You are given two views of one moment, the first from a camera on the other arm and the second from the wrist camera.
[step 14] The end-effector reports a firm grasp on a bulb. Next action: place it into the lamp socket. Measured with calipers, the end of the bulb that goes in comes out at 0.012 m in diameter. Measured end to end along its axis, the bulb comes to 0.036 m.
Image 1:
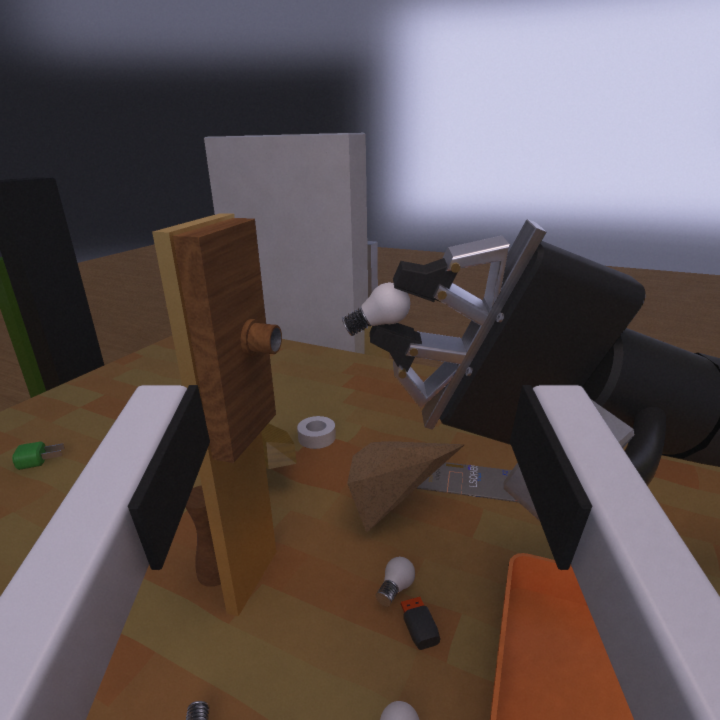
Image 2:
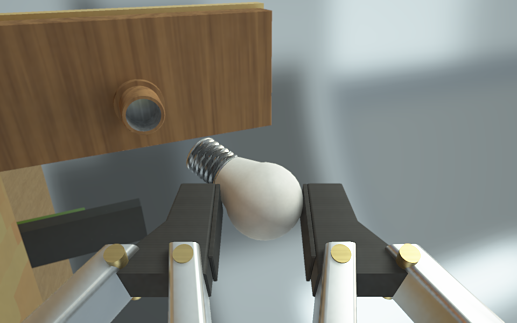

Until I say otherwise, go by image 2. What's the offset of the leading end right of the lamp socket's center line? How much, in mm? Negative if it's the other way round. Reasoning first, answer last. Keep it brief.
Leading end at [200, 153], lamp socket at [143, 115]
Gap along the axis ≈ 42.3 mm
Pushed straight in, it lands at [173, 109]
Its miss has a component of 29.2 px right
Scale that way ≈ 2.58 px/mm
Offset = 29.2 / 2.58 = 11.3 mm
Answer: 11.3
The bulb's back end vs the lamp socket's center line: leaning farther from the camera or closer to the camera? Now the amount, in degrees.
Farther, 26 degrees
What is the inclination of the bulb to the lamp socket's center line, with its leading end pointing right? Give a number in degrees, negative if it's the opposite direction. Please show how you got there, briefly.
Leading end at [200, 153]
30 mm back along its center line: [277, 210]
If it were straight, that would be at [232, 206]
The difference has a component of 44.1 px right
At about 3.95 px/mm, that's 44.1 / 3.95 = 11.2 mm
Its back end leans asin(11.2 / 30) = 22° that way, so its leading end points left
Answer: -22
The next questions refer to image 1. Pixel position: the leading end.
[346, 326]
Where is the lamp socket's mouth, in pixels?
[276, 339]
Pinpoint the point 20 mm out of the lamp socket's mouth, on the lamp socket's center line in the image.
[309, 342]
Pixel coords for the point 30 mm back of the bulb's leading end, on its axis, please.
[397, 299]
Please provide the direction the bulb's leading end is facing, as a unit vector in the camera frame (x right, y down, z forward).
[-0.87, 0.46, 0.17]
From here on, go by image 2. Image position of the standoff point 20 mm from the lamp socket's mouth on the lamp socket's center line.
[151, 134]
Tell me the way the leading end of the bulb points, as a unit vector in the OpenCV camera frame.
[-0.76, -0.52, 0.38]
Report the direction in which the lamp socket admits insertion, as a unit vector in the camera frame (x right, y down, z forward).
[-0.39, -0.43, 0.81]
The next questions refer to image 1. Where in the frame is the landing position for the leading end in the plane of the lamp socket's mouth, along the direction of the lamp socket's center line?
[273, 320]
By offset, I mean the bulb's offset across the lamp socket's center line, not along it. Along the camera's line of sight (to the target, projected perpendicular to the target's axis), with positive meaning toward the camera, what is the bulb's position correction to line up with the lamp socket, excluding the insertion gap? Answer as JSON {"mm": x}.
{"mm": -5.2}
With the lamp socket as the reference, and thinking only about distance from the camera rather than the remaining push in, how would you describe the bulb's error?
Closer to the camera than the target
